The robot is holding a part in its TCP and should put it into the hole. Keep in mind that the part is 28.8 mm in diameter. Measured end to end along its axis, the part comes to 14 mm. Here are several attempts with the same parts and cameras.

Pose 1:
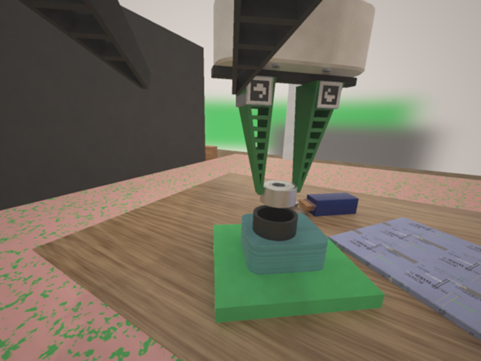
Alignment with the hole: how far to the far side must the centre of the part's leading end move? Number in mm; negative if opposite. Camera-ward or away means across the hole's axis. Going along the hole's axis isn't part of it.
-4.0
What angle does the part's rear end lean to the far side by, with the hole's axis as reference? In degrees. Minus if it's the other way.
0
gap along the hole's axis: 9.1 mm

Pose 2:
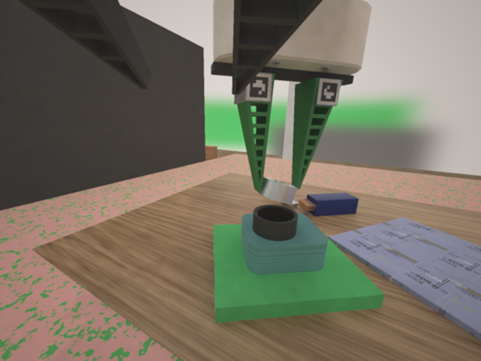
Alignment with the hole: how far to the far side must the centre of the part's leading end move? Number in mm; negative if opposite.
-4.0
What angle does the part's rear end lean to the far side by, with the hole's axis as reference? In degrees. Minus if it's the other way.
11
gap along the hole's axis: 11.7 mm

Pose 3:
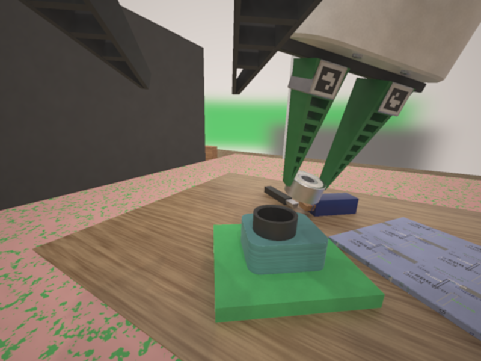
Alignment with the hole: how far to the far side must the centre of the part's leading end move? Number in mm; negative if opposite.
-9.6
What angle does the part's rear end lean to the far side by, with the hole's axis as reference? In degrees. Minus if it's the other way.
-8
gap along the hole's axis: 15.8 mm

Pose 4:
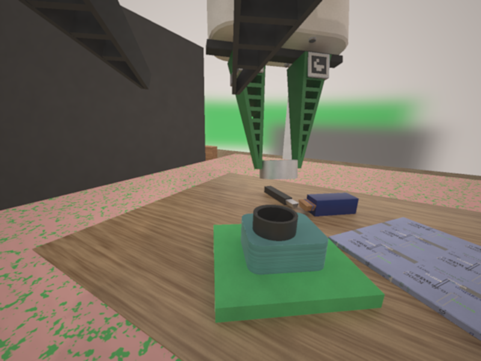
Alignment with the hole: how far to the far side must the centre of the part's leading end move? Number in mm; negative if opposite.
0.0
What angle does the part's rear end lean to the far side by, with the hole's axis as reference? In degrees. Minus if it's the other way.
11
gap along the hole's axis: 29.4 mm

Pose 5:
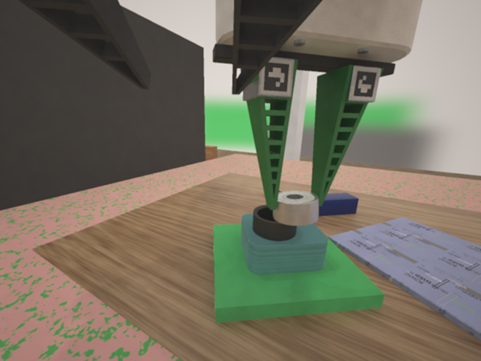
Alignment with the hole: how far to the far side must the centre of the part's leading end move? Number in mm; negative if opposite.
25.5
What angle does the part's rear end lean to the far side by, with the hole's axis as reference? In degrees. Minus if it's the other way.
2
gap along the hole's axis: 10.9 mm

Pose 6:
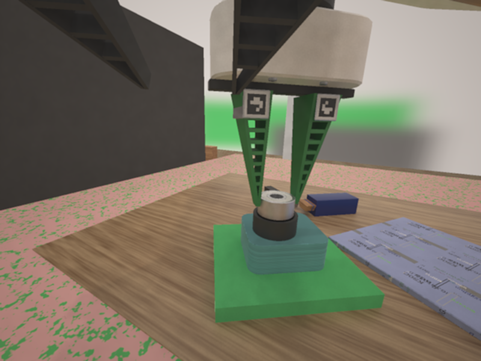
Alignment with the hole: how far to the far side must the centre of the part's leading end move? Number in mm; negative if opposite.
0.0
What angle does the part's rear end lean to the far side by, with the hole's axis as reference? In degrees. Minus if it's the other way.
0
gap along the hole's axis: 0.9 mm

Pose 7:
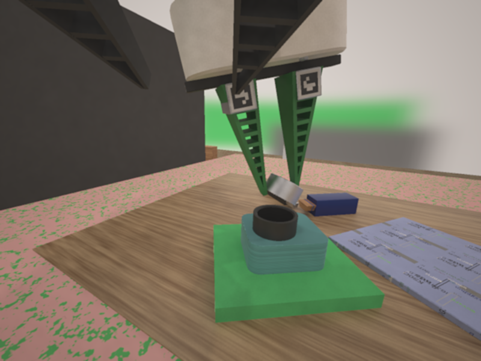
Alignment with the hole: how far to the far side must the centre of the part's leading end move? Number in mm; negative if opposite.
-2.1
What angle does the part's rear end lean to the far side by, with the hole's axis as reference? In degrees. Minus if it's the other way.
20
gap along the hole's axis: 13.7 mm

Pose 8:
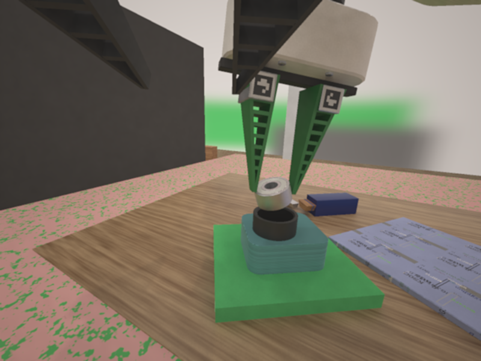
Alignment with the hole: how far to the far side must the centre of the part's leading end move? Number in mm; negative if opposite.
-3.4
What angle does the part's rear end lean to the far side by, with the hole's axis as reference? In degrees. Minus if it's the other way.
-14
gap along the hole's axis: 10.0 mm
